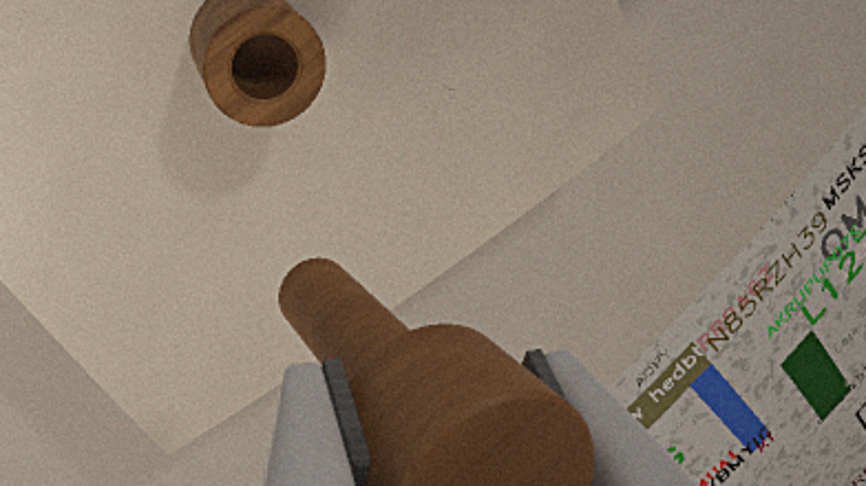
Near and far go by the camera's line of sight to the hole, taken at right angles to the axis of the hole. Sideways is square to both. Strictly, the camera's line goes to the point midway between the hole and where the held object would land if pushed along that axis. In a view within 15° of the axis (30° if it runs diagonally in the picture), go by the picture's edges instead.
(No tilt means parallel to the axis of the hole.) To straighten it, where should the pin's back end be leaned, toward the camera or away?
It should be leaned away from the camera.
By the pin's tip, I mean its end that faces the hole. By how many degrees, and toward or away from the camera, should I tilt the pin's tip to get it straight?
6 degrees, toward the camera.
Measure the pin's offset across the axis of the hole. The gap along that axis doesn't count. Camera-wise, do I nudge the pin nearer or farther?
nearer
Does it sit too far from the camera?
Yes.
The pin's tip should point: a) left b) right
b
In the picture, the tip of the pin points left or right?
left
